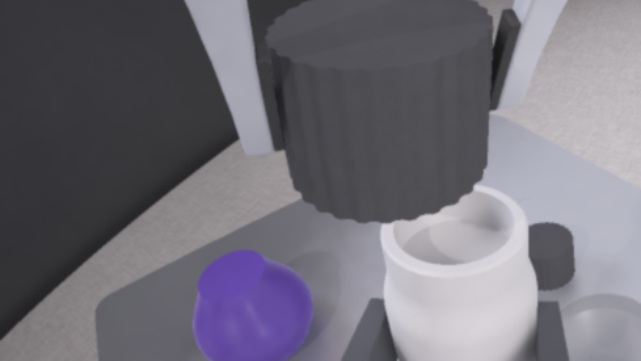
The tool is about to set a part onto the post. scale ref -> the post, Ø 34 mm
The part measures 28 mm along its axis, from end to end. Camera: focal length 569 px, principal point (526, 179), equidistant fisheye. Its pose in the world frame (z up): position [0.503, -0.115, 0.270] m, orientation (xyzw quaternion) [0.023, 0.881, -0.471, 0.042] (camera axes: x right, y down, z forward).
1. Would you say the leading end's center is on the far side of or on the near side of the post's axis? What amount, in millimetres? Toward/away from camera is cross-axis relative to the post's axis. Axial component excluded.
near side, 6.2 mm
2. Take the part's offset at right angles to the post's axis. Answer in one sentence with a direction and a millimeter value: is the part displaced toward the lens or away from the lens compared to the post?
It is displaced 6.2 mm toward the lens.
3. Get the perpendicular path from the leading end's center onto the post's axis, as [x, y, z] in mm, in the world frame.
[-10.3, -8.7, -1.0]
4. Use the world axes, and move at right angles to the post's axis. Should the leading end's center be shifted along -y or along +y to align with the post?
-y
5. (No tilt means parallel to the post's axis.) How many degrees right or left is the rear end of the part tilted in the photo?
3° right.
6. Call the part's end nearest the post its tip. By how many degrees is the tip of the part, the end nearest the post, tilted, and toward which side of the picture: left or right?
3° to the left
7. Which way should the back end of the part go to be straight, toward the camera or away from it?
Away from the camera, by 4°.
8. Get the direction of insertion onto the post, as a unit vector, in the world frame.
[0.10, 0.00, -1.00]
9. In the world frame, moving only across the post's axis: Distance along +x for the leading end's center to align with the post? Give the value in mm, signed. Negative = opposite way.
-10.3
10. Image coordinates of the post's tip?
(453, 223)
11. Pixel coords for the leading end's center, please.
(388, 157)
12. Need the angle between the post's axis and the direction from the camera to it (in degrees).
52 degrees
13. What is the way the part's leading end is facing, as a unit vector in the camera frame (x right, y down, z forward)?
[-0.07, 0.80, 0.60]
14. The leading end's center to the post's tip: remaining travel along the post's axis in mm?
23.1 mm
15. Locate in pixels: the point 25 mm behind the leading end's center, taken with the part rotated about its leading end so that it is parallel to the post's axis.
(371, 35)
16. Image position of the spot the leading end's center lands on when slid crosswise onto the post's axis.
(445, 135)
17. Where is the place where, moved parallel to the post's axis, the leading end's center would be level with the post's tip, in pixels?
(402, 248)
